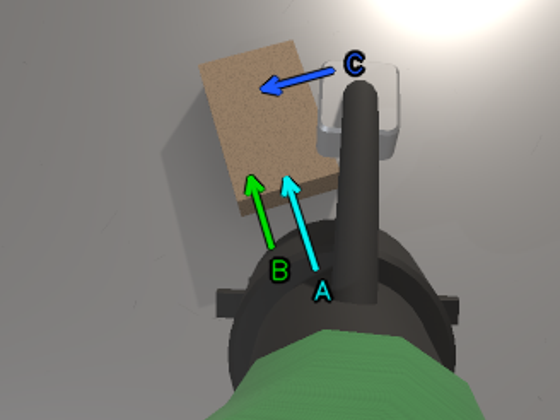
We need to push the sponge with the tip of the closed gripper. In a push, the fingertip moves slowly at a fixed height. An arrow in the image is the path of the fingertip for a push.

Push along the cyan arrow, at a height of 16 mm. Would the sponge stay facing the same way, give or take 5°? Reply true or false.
true
